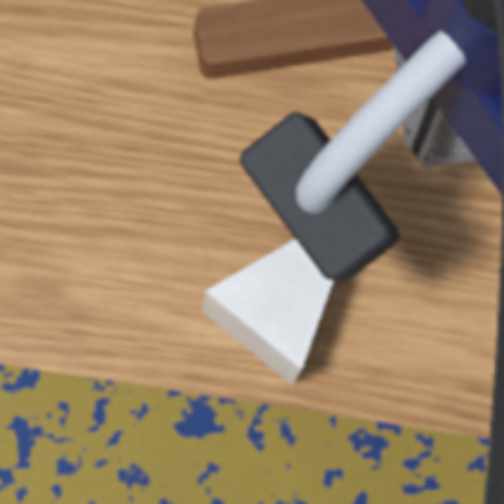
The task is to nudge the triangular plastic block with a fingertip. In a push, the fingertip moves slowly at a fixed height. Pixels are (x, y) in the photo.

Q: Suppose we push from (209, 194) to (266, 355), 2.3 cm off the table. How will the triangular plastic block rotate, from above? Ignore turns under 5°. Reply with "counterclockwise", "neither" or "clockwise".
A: counterclockwise
